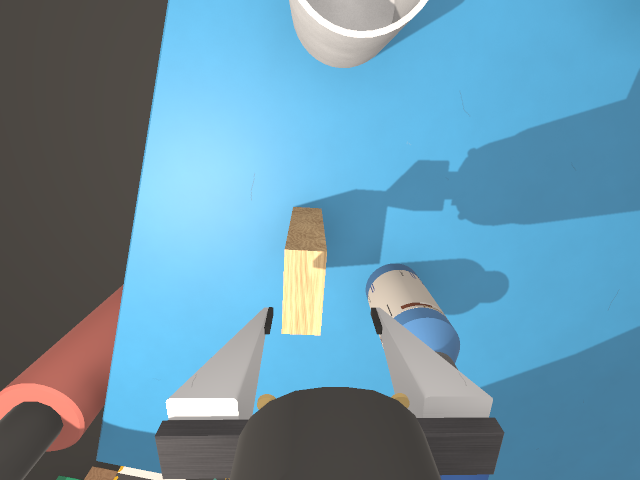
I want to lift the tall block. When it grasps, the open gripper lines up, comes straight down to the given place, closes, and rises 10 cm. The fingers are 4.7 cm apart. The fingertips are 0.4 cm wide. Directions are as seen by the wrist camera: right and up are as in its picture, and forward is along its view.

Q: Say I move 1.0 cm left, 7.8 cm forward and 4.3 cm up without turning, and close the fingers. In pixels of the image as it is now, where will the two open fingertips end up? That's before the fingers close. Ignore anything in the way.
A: (275, 227) and (340, 228)

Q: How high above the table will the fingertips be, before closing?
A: 6.0 cm

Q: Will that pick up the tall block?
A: Yes.

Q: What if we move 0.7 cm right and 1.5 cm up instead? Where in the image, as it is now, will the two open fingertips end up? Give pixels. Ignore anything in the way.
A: (288, 280) and (385, 280)

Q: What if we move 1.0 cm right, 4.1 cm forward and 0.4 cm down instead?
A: (299, 302) and (377, 302)

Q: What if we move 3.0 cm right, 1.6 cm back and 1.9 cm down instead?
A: (337, 361) and (444, 361)

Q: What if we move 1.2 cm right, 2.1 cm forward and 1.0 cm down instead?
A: (300, 321) and (385, 321)

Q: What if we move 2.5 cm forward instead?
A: (279, 301) and (364, 301)

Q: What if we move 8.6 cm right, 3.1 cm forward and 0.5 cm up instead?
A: (429, 289) and (510, 289)

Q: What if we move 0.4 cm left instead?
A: (264, 310) and (361, 310)

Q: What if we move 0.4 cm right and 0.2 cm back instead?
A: (281, 311) and (379, 311)
